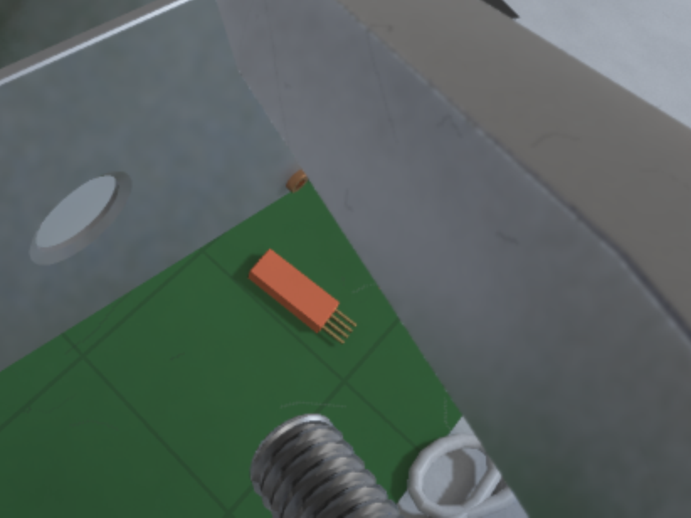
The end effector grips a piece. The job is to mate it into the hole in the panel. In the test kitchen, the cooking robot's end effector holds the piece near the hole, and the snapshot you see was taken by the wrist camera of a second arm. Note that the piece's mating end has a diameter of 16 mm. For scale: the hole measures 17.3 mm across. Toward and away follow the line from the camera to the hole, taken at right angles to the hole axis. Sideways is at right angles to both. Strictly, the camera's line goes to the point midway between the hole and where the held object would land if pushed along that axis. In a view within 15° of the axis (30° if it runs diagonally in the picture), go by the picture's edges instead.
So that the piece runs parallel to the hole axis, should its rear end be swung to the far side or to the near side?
Far side

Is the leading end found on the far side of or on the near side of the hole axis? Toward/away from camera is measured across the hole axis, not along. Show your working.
Leading end at [290, 451], hole at [82, 218]
Gap along the axis ≈ 43.2 mm
Pushed straight in, it lands at [118, 237]
Its miss has a component of 38.5 px to the far side
Scale that way ≈ 2.22 px/mm
Offset = 38.5 / 2.22 = 17.3 mm
Answer: Far side
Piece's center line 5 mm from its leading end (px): [309, 478]
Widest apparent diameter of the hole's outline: 104 px
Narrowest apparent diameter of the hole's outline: 41 px
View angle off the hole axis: 67°
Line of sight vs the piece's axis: 60°
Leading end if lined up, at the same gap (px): [263, 448]
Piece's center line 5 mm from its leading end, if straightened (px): [314, 480]
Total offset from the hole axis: 17.6 mm
